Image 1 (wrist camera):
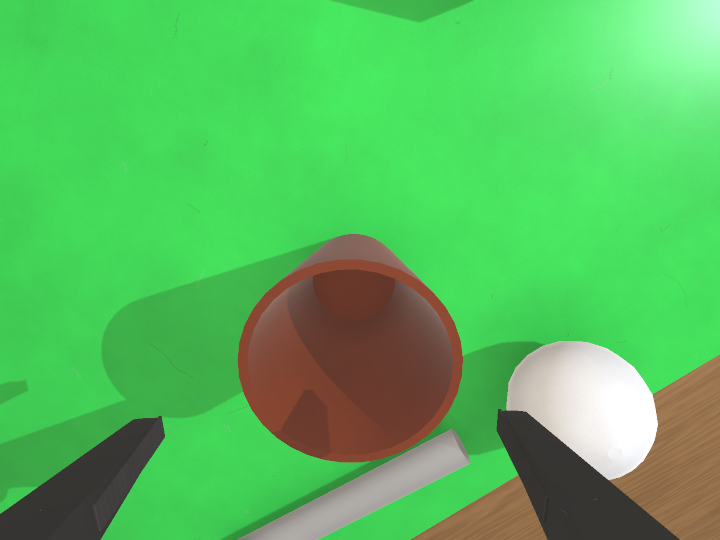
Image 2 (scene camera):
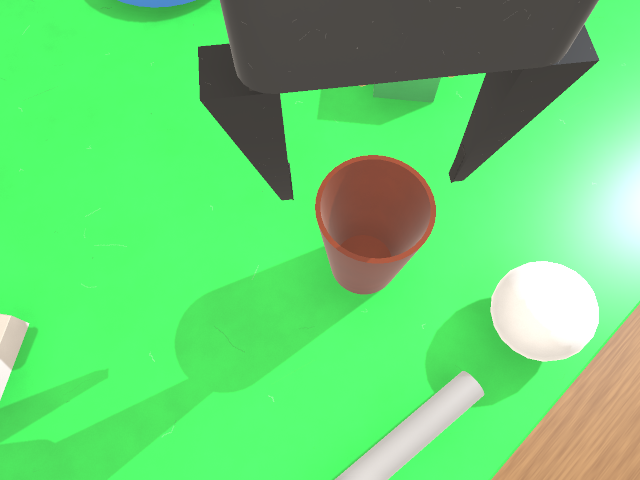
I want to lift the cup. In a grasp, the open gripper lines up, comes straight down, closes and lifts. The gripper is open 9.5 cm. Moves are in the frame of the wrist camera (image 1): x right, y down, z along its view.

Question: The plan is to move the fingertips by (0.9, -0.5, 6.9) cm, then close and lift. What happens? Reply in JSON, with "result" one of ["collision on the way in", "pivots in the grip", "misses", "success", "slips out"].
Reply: {"result": "success"}

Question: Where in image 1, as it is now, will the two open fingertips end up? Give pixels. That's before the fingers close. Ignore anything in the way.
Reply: (254, 358) and (467, 354)
